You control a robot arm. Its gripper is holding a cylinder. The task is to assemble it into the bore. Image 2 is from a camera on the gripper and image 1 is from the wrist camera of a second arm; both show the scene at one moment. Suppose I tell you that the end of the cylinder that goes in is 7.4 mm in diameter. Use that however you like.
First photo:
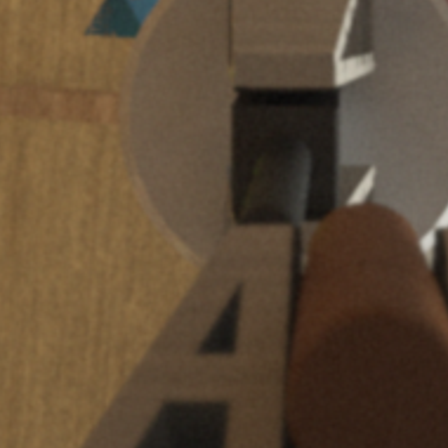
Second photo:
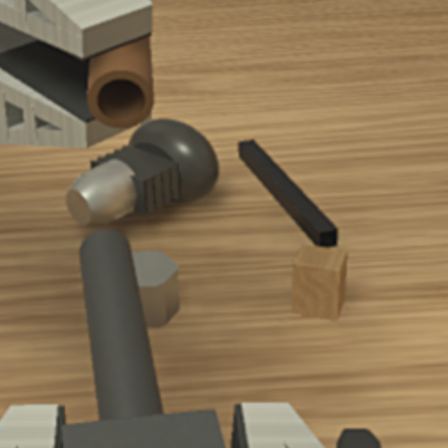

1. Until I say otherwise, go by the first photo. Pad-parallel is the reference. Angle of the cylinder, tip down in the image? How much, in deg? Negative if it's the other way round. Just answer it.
7
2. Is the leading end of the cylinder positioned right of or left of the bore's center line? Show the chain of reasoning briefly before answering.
Tip at (267, 237), bore at (364, 261)
Gap along the axis ≈ 24.1 mm
Pushed straight in, it lands at (249, 288)
Its miss has a component of 115.2 px left
Scale that way ≈ 11.11 px/mm
Offset = 115.2 / 11.11 = 10.4 mm
=> Left
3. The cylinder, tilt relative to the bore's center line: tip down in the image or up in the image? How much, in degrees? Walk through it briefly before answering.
Tip at (267, 237)
50 mm back along its center line: (290, 139)
If it were straight, that would be at (288, 176)
The difference has a component of 37.3 px up in the image
At about 6.42 px/mm, that's 37.3 / 6.42 = 5.8 mm
Its rear end leans asin(5.8 / 50) = 7° that way, so its tip points down in the image
=> 7° down
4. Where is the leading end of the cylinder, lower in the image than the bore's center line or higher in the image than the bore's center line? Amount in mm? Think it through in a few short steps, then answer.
Tip at (267, 237), bore at (364, 261)
Gap along the axis ≈ 24.1 mm
Pushed straight in, it lands at (249, 288)
Its miss has a component of 27.2 px down in the image
Scale that way ≈ 11.31 px/mm
Offset = 27.2 / 11.31 = 2.4 mm
=> 2.4 mm lower
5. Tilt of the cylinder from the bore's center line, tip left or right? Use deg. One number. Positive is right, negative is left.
0
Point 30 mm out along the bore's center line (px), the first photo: (358, 206)
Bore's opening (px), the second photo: (121, 100)
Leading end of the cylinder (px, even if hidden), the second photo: (104, 248)
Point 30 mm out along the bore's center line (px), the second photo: (121, 215)
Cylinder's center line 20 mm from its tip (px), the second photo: (121, 351)
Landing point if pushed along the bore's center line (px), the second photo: (106, 155)
